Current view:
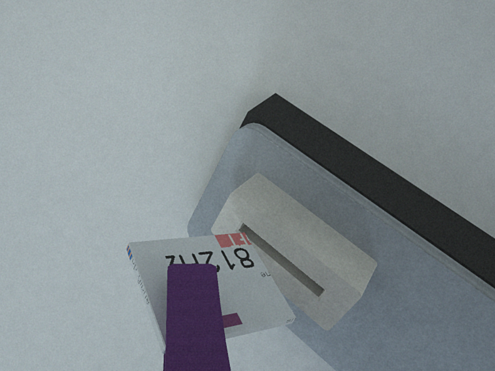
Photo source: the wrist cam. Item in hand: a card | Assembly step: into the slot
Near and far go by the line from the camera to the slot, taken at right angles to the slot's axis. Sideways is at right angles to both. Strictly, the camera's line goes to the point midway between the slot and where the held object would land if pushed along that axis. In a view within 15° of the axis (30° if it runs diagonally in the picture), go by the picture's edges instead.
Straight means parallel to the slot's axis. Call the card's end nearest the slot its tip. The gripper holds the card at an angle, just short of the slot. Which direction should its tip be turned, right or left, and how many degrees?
Left, 29 degrees
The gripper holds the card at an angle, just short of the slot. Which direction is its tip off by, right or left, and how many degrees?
Right, 29 degrees
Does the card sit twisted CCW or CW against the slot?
It sits twisted 2° CCW.
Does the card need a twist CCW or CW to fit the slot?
It needs a 2° twist CW.
